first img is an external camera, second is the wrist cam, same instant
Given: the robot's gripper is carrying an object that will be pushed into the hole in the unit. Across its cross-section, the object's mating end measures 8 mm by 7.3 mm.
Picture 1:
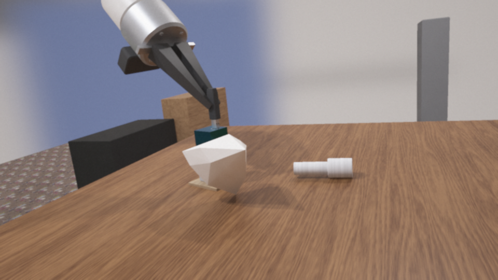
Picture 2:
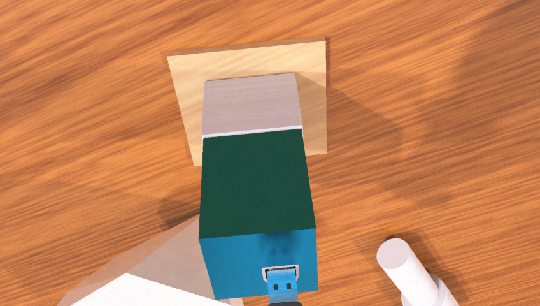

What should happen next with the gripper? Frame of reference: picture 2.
It's lined up and straight, so guide it straight in.
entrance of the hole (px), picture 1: (216, 128)
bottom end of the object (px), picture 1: (216, 127)
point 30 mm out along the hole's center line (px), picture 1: (213, 105)
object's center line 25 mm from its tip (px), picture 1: (214, 109)
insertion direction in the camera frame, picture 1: [0.10, 0.97, 0.22]
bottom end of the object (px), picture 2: (281, 276)
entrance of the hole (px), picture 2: (281, 275)
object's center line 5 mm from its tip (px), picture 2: (282, 291)
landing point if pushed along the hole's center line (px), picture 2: (281, 275)
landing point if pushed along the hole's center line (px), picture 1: (216, 128)
